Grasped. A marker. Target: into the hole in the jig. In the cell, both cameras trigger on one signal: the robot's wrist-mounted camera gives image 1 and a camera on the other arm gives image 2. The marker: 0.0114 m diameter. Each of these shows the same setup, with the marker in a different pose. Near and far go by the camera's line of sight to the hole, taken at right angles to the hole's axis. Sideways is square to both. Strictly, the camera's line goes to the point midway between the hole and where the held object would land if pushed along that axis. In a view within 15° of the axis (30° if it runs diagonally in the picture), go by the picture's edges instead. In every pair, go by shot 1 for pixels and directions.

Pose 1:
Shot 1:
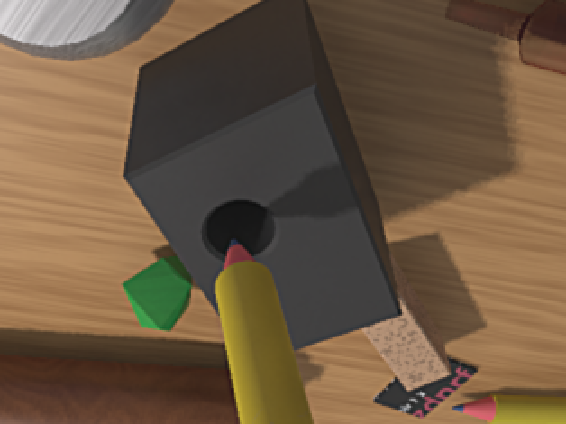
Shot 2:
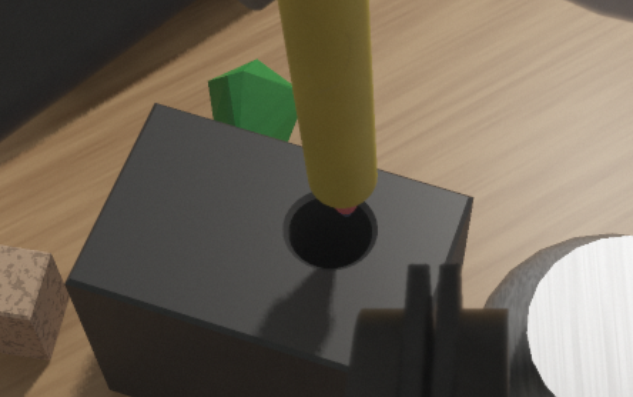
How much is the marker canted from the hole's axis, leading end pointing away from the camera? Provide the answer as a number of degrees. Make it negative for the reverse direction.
+3.8

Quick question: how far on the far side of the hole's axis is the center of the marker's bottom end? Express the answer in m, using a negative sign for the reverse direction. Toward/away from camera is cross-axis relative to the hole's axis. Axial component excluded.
-0.003

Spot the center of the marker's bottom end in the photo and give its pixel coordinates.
(233, 241)

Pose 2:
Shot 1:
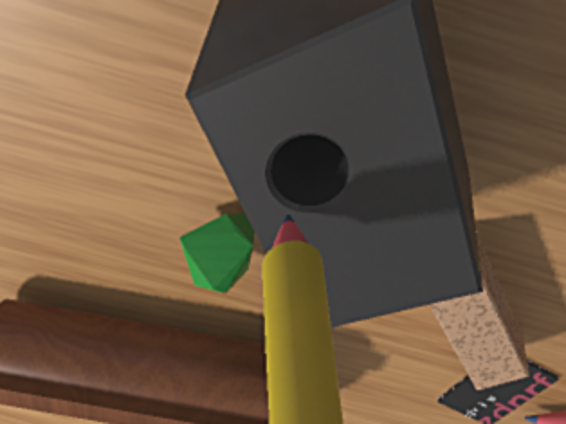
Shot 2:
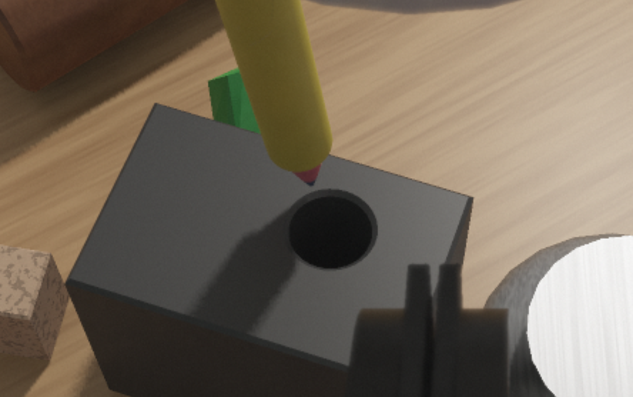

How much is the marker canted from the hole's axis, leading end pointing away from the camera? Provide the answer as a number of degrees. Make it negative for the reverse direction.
0.0

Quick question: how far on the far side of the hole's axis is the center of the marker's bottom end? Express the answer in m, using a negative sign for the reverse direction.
+0.008

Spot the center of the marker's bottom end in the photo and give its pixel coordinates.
(288, 216)

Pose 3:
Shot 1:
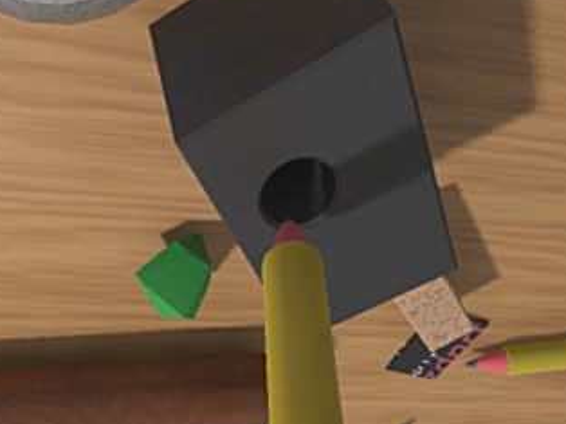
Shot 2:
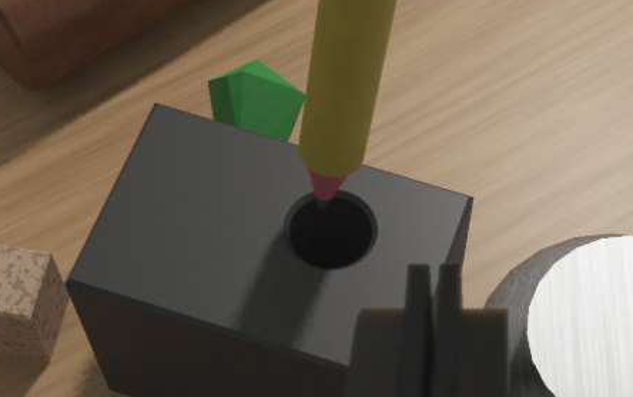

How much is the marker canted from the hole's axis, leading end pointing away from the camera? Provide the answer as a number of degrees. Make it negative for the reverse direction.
+4.4

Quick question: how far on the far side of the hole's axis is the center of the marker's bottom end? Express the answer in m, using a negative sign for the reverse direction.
+0.003

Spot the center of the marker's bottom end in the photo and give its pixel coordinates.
(288, 216)

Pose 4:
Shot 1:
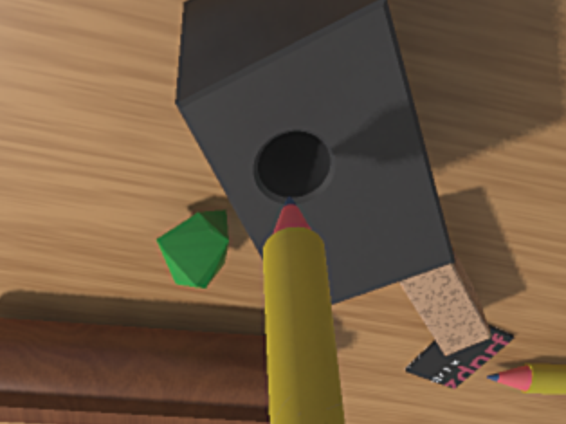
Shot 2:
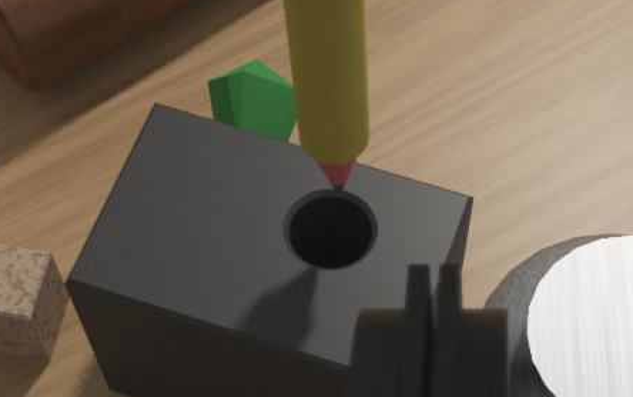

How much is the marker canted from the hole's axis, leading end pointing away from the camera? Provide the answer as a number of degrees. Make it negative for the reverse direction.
-3.0

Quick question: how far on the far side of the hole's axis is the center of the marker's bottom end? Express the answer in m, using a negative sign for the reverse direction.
-0.001

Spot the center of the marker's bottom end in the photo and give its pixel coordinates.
(289, 199)

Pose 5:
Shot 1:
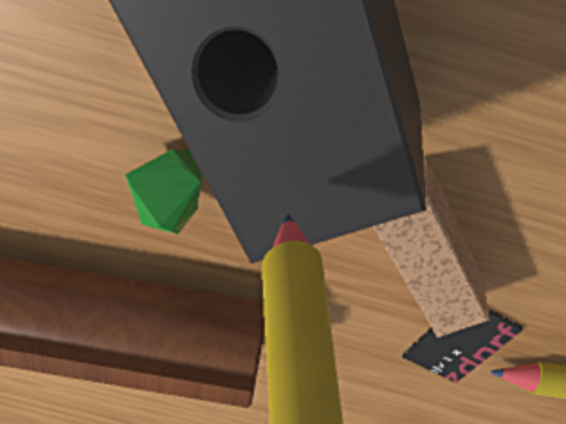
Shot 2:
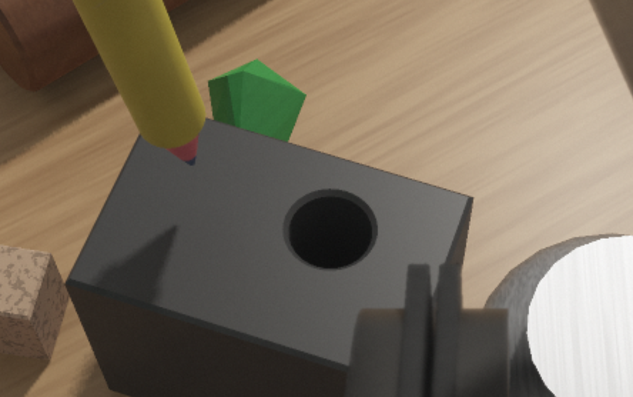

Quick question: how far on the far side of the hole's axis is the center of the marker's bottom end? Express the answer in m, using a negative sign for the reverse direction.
+0.020

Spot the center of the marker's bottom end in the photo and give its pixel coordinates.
(288, 216)
